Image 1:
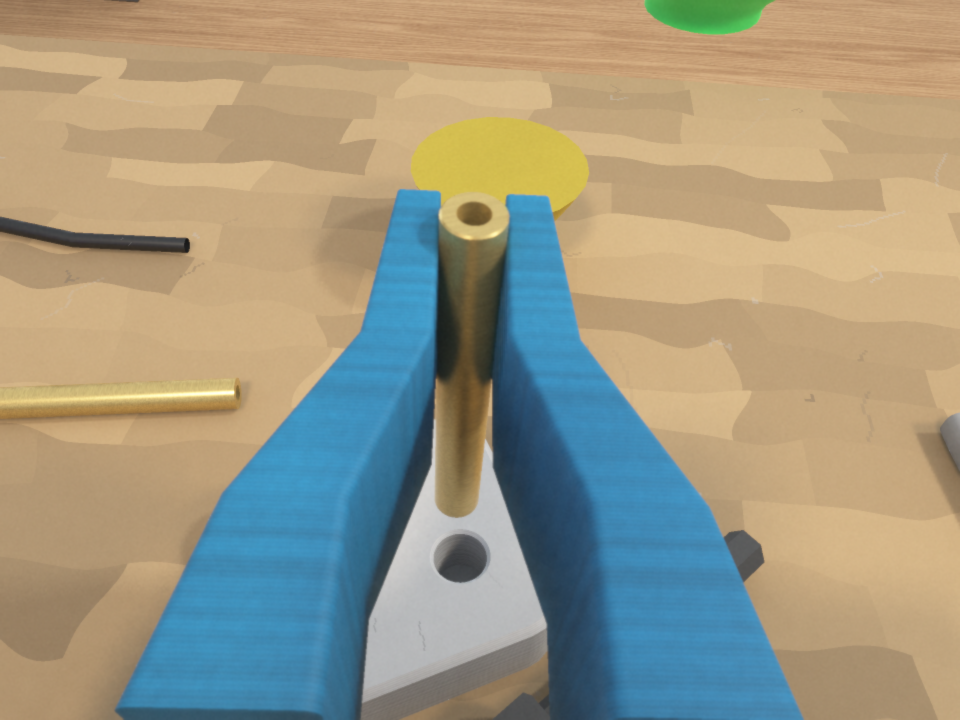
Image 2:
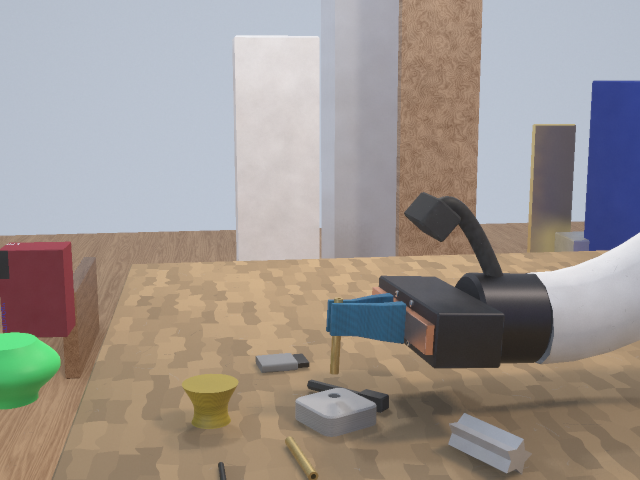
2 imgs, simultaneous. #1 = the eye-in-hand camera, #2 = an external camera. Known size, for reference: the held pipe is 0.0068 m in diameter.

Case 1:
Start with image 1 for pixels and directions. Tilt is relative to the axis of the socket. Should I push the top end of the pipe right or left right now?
Left
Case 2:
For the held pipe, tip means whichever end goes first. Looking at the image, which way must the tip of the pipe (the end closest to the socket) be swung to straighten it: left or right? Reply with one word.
right
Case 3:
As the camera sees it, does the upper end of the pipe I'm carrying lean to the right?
Yes
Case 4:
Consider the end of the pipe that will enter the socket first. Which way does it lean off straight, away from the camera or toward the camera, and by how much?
Away from the camera, 4°
